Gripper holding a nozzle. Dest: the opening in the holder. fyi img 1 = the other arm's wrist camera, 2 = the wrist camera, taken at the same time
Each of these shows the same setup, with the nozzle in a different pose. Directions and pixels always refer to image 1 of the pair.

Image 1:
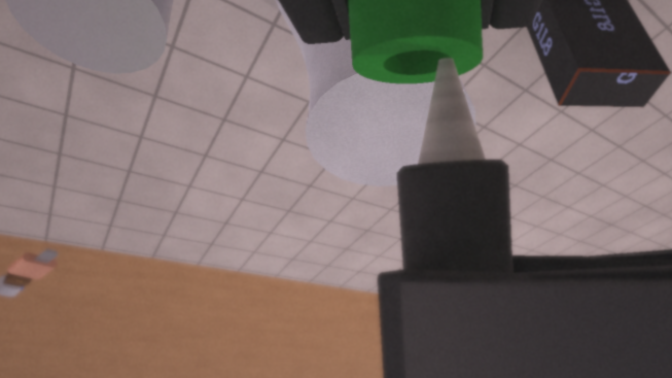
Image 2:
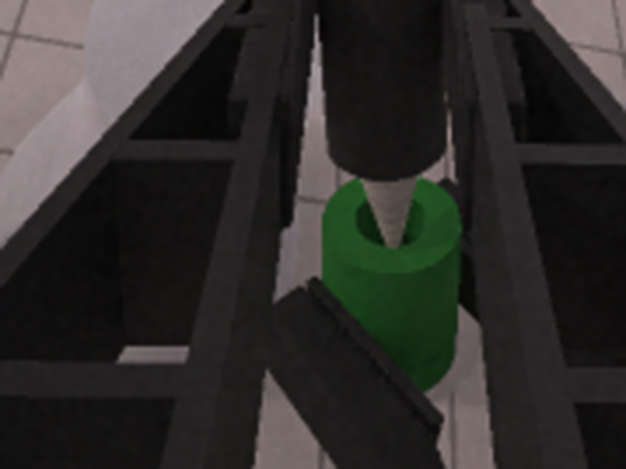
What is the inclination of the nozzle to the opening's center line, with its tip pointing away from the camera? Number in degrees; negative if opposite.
-4.8
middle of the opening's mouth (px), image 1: [417, 63]
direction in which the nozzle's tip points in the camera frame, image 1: [-0.06, -0.99, -0.11]

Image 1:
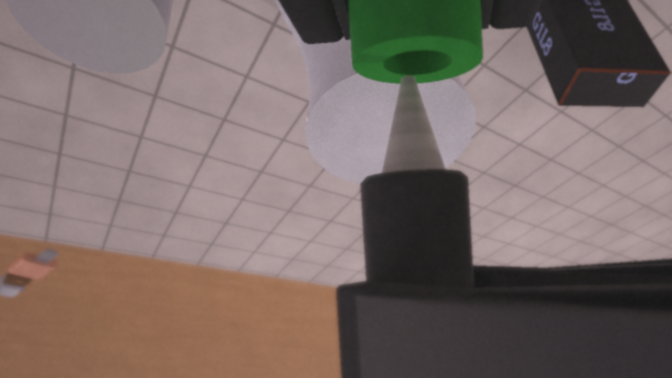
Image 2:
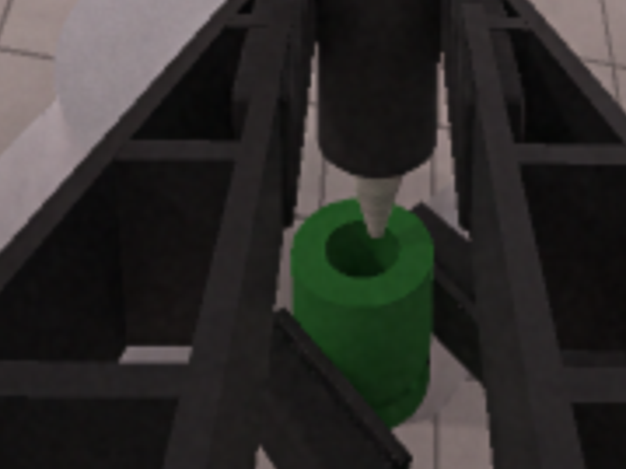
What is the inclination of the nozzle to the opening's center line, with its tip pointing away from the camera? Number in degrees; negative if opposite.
0.0
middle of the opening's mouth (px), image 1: [417, 63]
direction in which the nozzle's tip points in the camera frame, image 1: [-0.06, -1.00, -0.03]

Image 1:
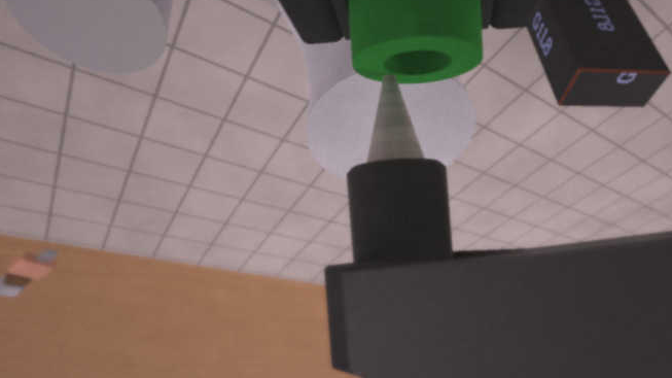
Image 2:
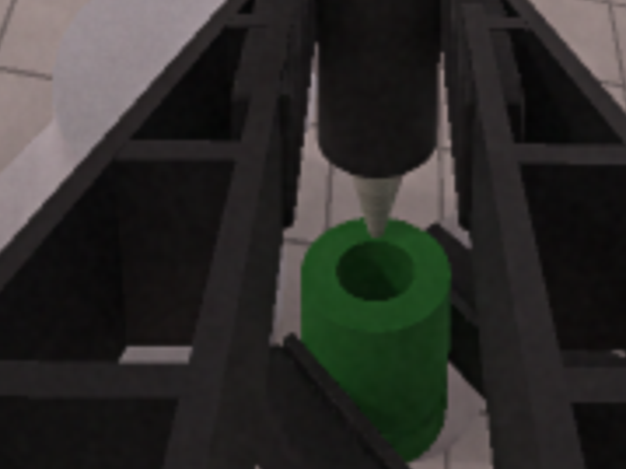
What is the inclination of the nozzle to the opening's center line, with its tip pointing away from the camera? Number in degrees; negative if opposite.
1.1
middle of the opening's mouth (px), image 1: [417, 63]
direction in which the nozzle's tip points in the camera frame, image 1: [-0.08, -1.00, -0.01]
